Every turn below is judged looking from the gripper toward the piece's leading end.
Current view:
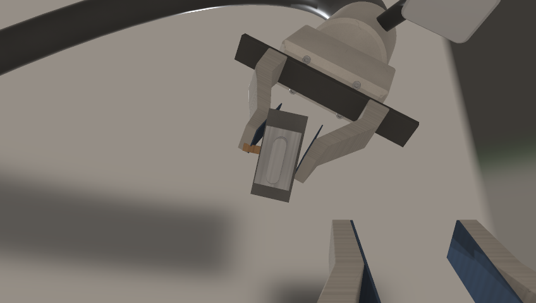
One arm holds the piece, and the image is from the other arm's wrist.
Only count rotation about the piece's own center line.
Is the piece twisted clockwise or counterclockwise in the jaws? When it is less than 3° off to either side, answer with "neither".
Clockwise
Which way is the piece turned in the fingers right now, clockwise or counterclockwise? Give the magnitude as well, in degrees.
16° clockwise
